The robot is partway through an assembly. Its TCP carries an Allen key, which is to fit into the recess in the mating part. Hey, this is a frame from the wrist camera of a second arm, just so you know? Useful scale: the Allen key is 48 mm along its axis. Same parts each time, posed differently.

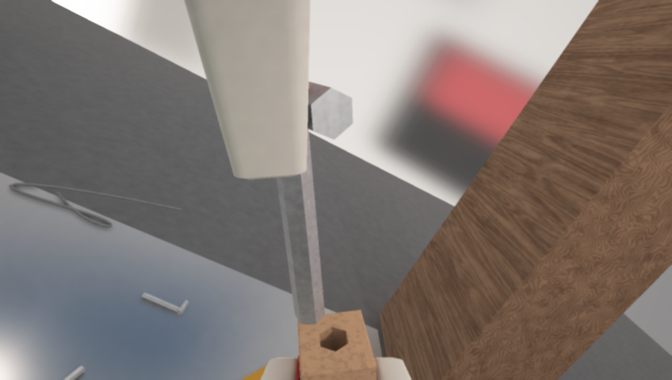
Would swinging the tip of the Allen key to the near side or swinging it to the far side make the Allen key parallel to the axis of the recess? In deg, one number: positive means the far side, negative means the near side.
-1
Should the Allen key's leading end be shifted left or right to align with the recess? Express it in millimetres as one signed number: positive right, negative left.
4.7
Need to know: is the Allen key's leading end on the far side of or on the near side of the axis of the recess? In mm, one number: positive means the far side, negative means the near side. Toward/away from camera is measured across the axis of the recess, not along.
-0.4
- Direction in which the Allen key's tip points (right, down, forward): [0.05, 0.90, 0.43]

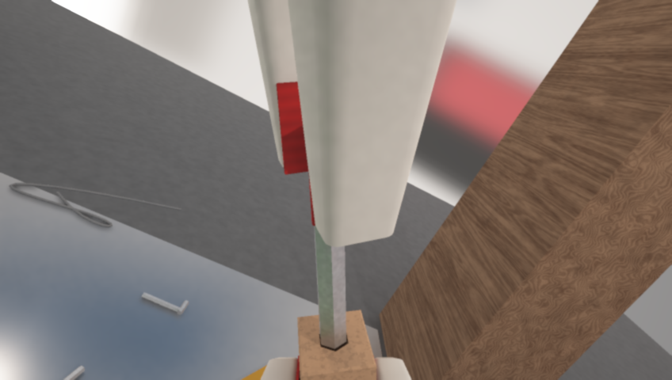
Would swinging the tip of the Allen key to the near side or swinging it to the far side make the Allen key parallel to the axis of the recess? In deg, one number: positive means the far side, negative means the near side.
0
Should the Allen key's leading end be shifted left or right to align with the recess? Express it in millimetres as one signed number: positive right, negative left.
0.1
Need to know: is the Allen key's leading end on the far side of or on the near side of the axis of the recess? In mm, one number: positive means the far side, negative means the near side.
-0.1
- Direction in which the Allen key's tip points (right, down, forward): [0.02, 0.92, 0.40]

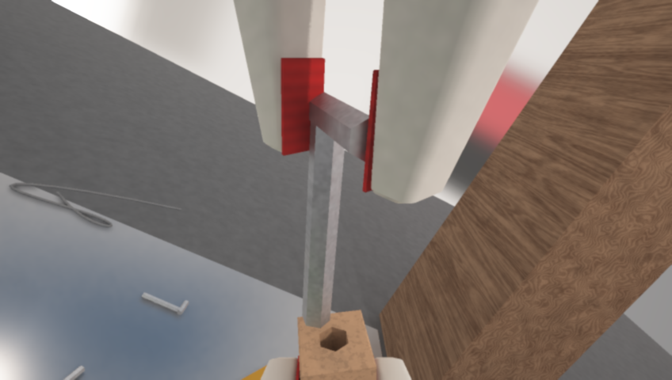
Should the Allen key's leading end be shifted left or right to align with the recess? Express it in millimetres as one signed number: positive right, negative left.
3.6
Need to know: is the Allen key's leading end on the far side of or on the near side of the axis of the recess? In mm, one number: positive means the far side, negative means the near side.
2.3
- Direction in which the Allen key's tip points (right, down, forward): [-0.07, 0.91, 0.40]

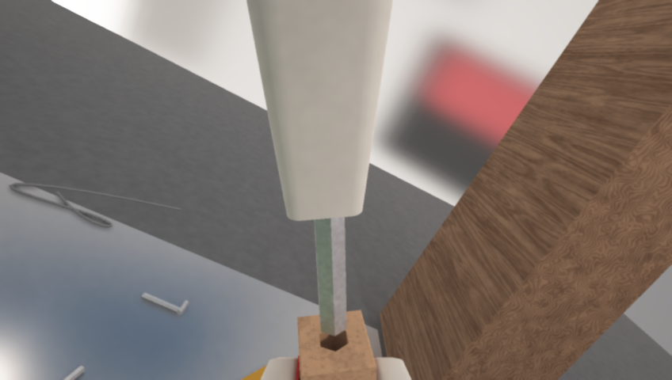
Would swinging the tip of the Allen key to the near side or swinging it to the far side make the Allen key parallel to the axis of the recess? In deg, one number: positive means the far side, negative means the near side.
0
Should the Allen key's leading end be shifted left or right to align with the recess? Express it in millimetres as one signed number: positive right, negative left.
0.0
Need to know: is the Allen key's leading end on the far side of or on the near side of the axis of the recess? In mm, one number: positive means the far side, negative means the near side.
0.0
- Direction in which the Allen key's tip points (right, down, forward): [0.03, 0.92, 0.40]

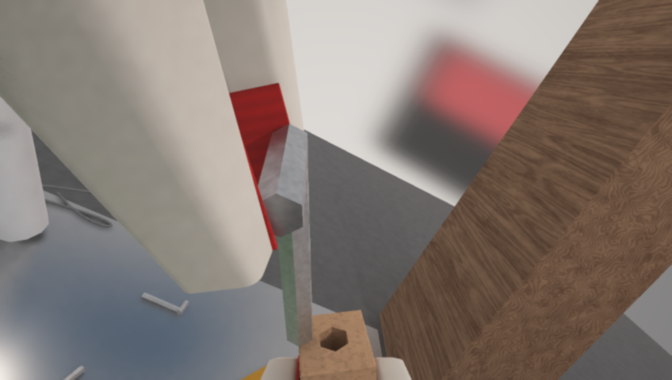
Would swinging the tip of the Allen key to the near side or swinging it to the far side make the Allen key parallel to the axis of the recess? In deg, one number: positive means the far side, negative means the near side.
-10
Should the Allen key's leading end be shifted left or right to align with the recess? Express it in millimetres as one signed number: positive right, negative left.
7.2
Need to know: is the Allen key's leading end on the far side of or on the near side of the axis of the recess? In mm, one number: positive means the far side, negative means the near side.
1.4
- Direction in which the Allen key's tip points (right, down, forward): [-0.02, 0.83, 0.55]

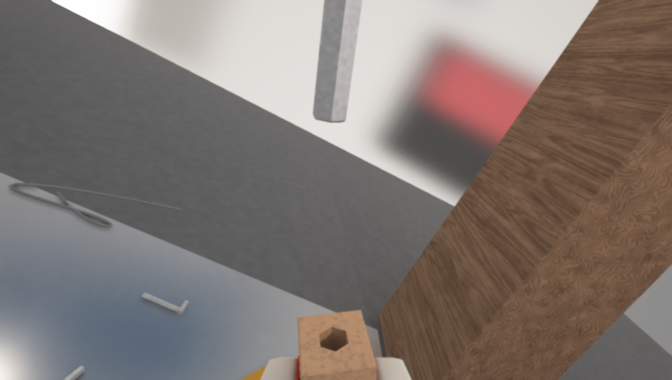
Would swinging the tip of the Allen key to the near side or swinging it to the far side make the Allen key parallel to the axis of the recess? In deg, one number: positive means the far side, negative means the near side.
1
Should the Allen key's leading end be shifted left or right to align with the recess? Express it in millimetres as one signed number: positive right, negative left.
-0.6
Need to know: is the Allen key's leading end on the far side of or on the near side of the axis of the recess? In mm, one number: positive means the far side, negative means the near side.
2.8
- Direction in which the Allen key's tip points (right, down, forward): [-0.13, 0.92, 0.38]

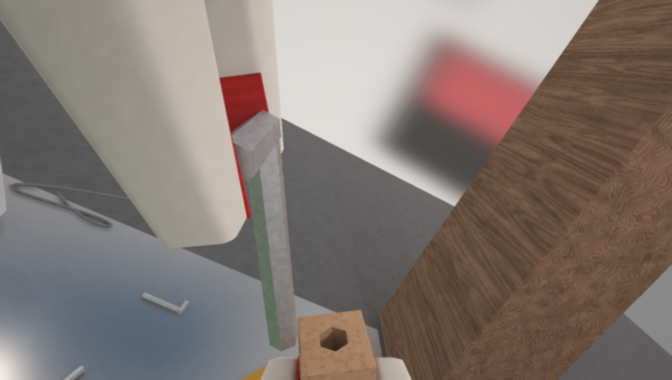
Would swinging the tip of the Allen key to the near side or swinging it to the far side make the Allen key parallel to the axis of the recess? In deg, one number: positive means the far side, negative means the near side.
0
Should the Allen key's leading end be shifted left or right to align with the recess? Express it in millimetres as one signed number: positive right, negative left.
10.5
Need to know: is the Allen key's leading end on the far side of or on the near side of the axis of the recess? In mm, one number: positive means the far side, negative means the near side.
-0.3
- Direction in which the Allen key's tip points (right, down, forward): [0.03, 0.92, 0.40]

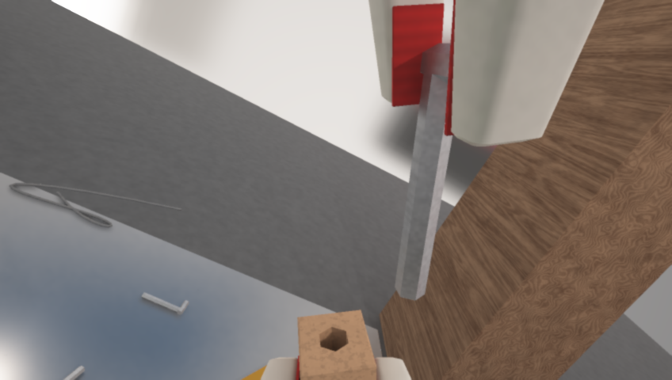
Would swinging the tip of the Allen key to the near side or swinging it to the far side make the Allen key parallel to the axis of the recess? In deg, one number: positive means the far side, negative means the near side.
2
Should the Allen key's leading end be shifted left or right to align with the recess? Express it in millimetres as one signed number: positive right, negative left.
-15.7
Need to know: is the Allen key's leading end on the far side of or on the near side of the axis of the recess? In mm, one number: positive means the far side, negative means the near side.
3.2
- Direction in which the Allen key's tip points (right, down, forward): [-0.05, 0.93, 0.37]
